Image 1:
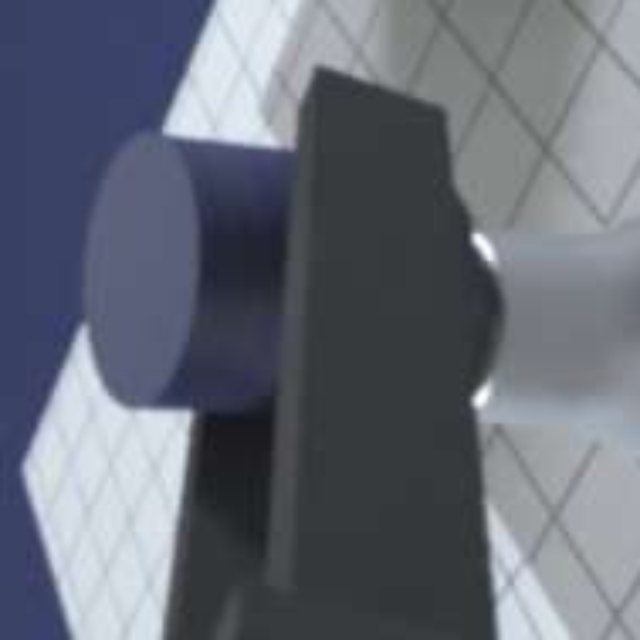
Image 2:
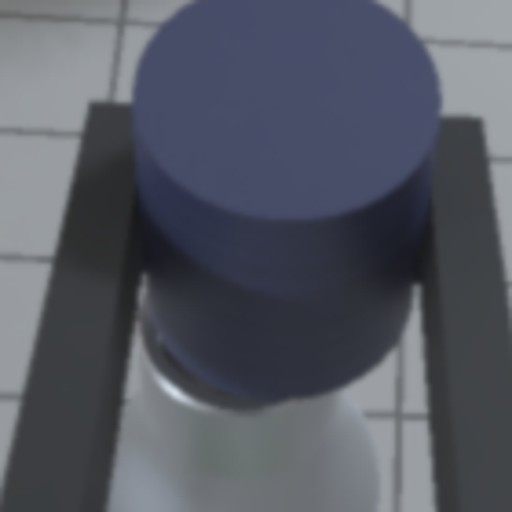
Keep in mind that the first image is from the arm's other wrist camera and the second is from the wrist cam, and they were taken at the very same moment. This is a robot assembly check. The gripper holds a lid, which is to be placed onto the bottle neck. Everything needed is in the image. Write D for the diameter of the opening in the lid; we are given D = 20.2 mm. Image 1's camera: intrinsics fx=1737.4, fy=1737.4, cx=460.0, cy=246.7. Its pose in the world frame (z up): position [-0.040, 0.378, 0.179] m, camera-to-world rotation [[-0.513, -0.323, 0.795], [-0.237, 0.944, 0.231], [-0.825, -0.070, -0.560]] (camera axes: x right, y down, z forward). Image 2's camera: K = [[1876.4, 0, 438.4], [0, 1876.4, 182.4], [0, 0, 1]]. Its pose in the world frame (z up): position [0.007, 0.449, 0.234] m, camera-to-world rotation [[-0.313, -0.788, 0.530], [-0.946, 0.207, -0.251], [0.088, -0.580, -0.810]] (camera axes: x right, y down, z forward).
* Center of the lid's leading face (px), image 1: [409, 289]
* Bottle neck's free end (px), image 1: [445, 323]
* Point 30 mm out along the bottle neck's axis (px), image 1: [164, 308]
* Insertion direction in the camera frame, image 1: [0.83, 0.07, 0.56]
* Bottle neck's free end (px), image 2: [242, 321]
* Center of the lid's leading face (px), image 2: [281, 284]
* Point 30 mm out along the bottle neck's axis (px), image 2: [244, 124]
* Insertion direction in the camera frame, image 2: [-0.09, 0.58, 0.81]
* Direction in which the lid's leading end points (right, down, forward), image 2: [-0.09, 0.58, 0.81]
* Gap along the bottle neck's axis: 5.4 mm
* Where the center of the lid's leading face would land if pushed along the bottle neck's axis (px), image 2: [280, 315]
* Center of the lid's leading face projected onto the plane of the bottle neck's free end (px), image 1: [455, 292]

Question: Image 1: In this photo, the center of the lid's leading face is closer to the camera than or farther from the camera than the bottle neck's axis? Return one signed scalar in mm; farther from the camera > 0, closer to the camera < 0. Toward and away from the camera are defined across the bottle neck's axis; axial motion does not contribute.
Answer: -1.4

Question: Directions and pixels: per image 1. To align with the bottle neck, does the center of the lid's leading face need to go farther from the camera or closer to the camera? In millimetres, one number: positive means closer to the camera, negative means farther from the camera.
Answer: -1.4

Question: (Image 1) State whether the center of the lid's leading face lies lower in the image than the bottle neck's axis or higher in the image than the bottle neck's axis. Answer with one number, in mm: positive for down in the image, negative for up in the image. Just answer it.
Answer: -3.2

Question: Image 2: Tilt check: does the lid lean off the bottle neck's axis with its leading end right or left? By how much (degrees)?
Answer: 0.0°

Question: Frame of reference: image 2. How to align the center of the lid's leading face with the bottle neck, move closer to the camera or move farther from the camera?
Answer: Closer
